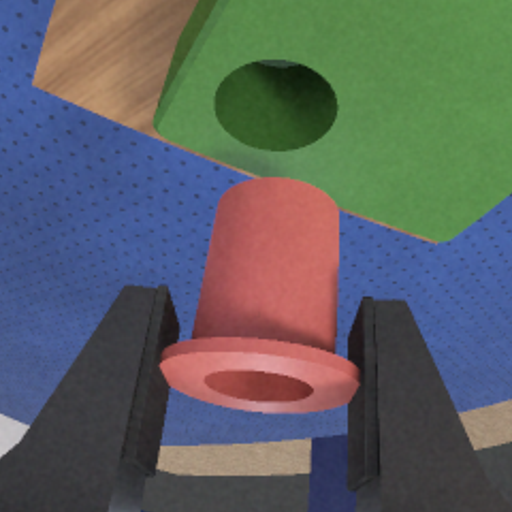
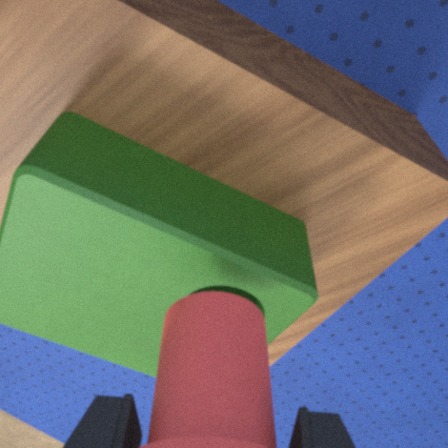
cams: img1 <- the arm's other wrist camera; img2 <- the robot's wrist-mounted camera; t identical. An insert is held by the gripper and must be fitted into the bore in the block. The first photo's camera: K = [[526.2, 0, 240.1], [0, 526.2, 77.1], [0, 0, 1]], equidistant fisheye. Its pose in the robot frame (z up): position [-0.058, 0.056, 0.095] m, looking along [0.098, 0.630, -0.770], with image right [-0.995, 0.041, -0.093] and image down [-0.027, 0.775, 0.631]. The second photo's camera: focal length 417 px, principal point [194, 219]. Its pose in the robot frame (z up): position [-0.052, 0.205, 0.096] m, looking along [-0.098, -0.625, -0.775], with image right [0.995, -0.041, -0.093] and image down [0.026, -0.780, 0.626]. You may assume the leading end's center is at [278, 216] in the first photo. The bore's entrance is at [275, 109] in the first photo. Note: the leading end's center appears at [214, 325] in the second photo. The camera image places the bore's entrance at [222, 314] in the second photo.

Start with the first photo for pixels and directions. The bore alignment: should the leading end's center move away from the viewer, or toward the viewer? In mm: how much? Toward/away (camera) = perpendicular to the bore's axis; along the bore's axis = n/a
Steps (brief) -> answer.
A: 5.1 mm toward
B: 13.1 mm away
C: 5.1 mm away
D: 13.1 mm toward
The first photo: leading end at [278, 216], bore at [275, 109]
The second photo: leading end at [214, 325], bore at [222, 314]
Let g be the gap along the axis, d the offset away from the first photo's camera, and s the offset to the right in the first photo
s ≈ 1.5 mm
In the first photo it looks 18.8 mm out along the axis: 0.68 g + 0.74 d - 0.01 s = 18.8
In the second photo it looks 2.4 mm out along the axis: 0.78 g - 0.62 d = 2.4
Solving: g = 13.5 mm, d = 13.1 mm
Answer: D

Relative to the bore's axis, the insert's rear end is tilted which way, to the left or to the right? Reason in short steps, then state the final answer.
Leading end at [278, 216]
30 mm back along its center line: [259, 379]
If it were straight, that would be at [267, 380]
The difference has a component of 7.7 px to the left
At about 6.99 px/mm, that's 7.7 / 6.99 = 1.1 mm
Its rear end leans asin(1.1 / 30) = 2° that way, so its leading end points to the right
Answer: Left
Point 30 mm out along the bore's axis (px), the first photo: [265, 256]
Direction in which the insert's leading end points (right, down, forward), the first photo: [0.13, -0.63, 0.77]
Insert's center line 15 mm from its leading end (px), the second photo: [212, 392]
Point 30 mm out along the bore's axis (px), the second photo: [216, 433]
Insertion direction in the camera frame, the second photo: [0.09, -0.63, 0.77]
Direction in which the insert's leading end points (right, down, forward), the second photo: [0.06, -0.63, 0.78]
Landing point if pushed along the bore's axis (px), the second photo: [217, 278]
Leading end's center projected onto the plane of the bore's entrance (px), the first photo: [281, 159]
